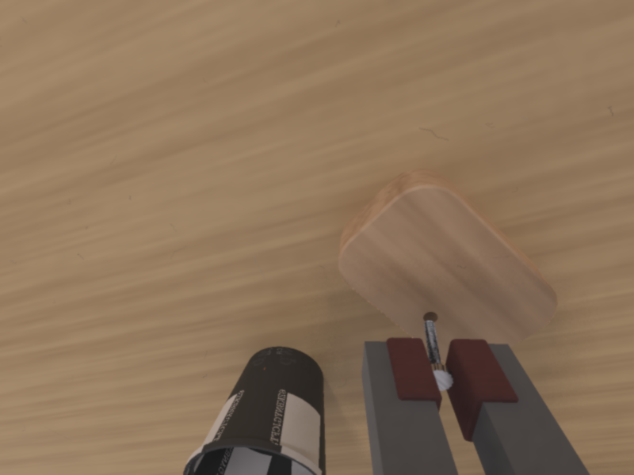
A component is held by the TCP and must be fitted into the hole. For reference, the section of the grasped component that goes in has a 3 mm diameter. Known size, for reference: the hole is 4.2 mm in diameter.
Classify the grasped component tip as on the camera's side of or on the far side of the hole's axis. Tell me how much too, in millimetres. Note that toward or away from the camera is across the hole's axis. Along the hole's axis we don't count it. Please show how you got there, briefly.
Tip at (429, 324), hole at (430, 317)
Gap along the axis ≈ 0.2 mm
Pushed straight in, it lands at (429, 323)
Its miss has a component of 5.6 px away from the camera
Scale that way ≈ 2.72 px/mm
Offset = 5.6 / 2.72 = 2.1 mm
Answer: far side, 2.1 mm
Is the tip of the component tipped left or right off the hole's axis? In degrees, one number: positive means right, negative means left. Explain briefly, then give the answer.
Tip at (429, 324)
20 mm back along its center line: (437, 377)
If it were straight, that would be at (441, 377)
The difference has a component of 4.0 px left
At about 4.2 px/mm, that's 4.0 / 4.2 = 1.0 mm
Its rear end leans asin(1.0 / 20) = 3° that way, so its tip points right
Answer: 3
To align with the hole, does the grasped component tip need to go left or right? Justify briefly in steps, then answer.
Tip at (429, 324), hole at (430, 317)
Gap along the axis ≈ 0.2 mm
Pushed straight in, it lands at (429, 323)
Its miss has a component of 2.8 px left
Scale that way ≈ 3.53 px/mm
Offset = 2.8 / 3.53 = 0.8 mm
Answer: right
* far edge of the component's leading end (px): (430, 327)
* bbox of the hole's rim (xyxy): [423, 311, 437, 323]
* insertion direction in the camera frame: [0.11, -0.45, 0.88]
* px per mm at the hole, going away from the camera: 2.7
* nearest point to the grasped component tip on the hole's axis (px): (430, 318)
